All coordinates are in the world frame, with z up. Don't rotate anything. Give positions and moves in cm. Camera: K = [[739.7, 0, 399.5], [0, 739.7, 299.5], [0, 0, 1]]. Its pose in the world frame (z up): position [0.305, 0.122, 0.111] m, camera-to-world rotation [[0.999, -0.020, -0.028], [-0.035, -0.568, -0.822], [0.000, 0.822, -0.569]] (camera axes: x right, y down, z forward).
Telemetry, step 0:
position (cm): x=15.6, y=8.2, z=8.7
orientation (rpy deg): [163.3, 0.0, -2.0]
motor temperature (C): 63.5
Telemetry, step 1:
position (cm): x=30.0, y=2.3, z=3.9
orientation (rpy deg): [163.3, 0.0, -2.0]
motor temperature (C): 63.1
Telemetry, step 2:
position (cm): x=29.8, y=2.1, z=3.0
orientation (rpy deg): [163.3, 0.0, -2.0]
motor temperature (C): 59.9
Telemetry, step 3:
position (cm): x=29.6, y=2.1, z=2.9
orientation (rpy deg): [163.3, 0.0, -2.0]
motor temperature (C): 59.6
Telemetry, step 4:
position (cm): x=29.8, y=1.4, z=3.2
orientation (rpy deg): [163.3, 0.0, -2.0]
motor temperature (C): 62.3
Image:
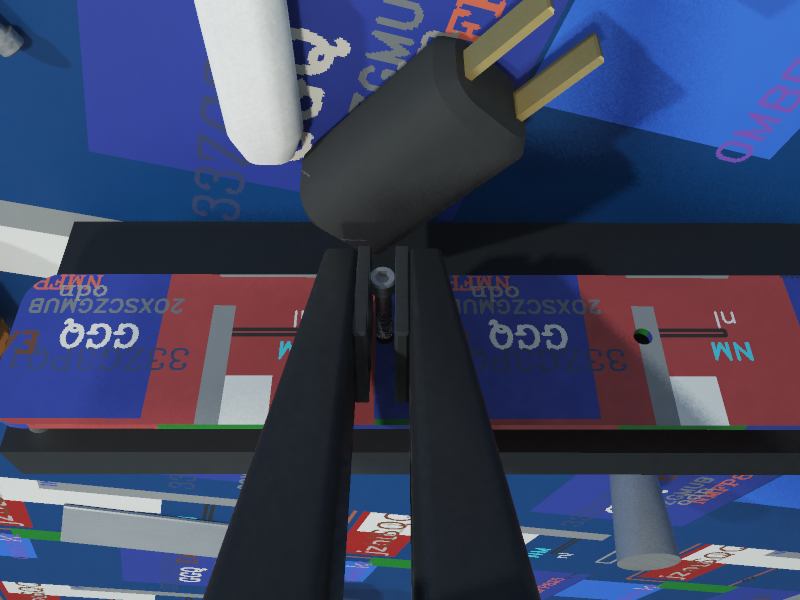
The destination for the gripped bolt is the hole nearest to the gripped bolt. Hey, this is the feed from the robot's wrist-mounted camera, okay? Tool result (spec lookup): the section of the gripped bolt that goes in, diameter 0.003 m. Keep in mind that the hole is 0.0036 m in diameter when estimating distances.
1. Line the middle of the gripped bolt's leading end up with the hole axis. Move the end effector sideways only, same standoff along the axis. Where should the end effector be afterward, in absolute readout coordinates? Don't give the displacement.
x=29.8, y=1.4, z=3.2
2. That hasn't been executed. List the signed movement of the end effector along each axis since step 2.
x=0.0, y=-0.7, z=0.2
